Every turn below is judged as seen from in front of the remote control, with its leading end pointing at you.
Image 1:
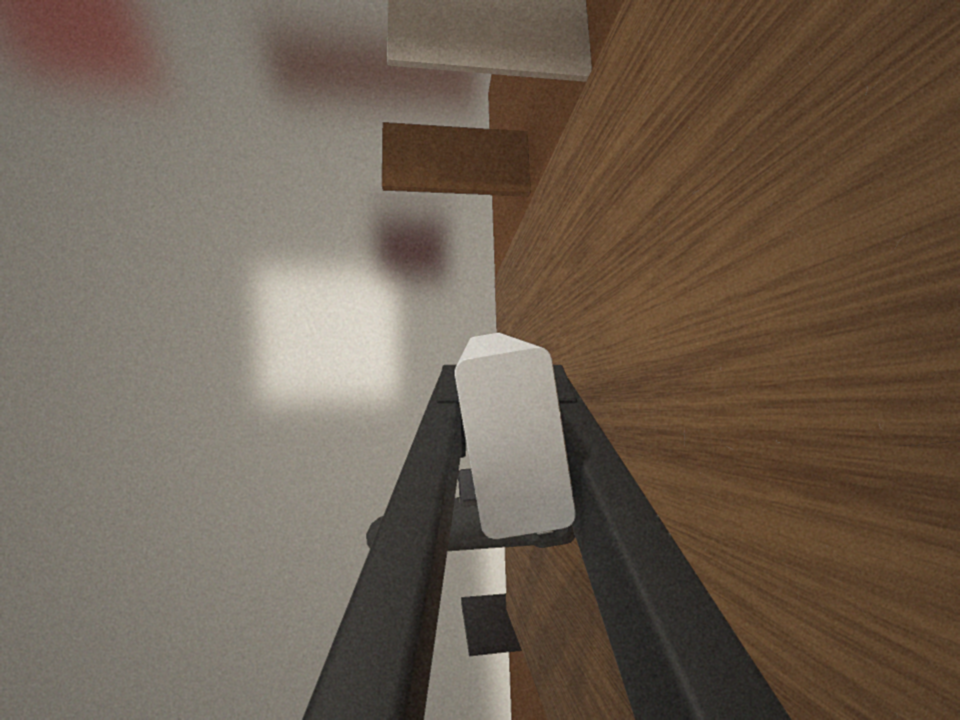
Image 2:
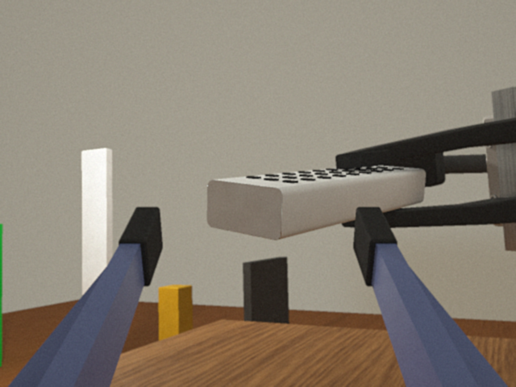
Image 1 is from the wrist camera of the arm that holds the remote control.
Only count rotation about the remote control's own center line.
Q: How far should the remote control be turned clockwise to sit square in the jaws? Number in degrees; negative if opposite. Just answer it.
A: -10
